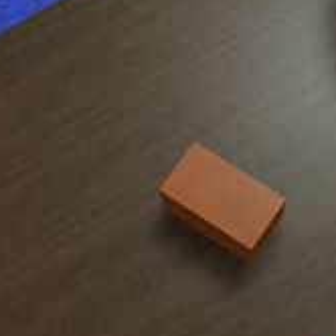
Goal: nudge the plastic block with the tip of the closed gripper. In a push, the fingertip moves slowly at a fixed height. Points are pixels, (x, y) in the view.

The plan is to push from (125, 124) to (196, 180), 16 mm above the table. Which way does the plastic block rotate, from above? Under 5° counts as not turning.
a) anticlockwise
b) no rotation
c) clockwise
b
